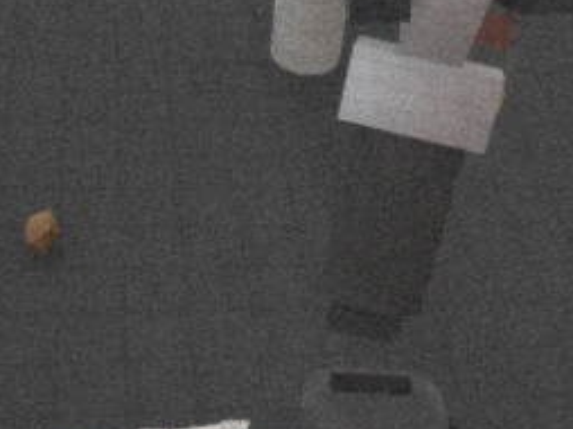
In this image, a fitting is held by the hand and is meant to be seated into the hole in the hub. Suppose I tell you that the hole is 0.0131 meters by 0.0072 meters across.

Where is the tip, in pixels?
(360, 331)

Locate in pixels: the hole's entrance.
(371, 383)

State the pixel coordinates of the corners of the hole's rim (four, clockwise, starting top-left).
(329, 371), (410, 375), (414, 395), (331, 391)

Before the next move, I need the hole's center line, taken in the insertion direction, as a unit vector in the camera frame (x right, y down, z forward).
[-0.07, 0.93, 0.36]

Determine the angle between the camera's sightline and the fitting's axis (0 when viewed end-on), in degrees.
68

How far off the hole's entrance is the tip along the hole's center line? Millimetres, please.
8.1 mm

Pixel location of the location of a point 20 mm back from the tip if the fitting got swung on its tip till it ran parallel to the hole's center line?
(371, 209)

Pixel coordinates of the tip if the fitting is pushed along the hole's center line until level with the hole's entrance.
(356, 378)

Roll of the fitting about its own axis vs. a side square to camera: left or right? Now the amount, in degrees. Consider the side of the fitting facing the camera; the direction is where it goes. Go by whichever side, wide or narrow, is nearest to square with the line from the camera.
1° right

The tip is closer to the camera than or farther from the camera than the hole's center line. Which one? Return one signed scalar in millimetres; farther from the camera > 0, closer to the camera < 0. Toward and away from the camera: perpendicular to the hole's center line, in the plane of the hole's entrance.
1.4

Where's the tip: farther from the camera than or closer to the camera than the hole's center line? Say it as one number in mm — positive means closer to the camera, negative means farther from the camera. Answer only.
-1.4

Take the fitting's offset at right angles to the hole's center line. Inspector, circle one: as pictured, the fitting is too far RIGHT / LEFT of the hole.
Left

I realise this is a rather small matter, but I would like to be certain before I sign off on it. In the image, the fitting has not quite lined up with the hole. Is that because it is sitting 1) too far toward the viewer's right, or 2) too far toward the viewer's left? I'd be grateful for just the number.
2

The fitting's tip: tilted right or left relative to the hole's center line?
Left

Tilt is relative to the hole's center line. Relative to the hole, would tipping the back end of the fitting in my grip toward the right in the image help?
No
